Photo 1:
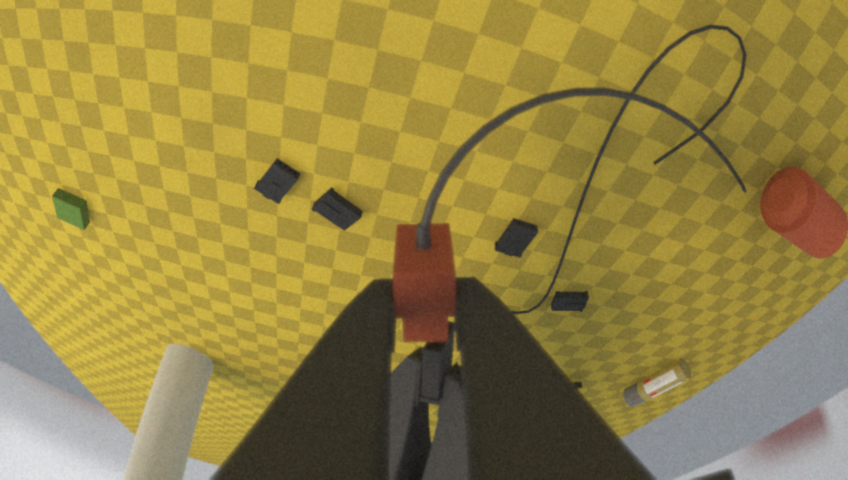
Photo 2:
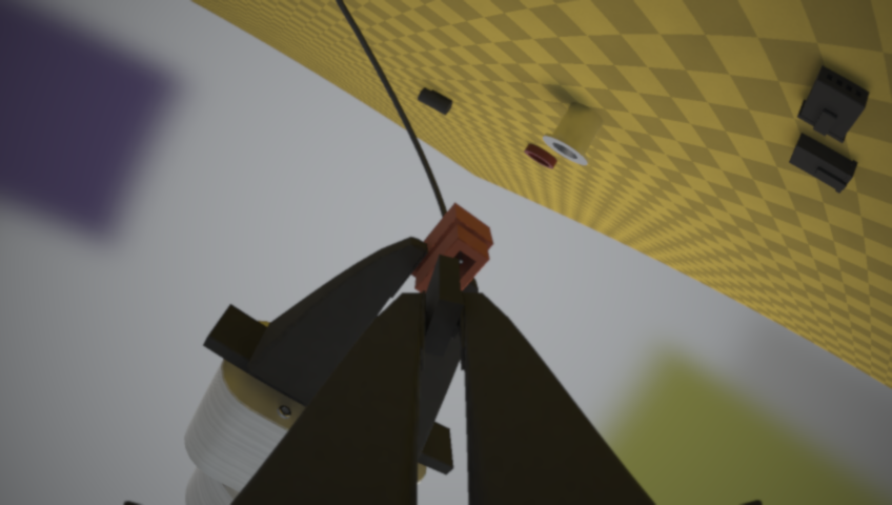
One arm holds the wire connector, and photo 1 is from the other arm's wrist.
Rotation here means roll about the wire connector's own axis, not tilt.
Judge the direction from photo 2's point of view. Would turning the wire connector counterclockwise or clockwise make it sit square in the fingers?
Counterclockwise
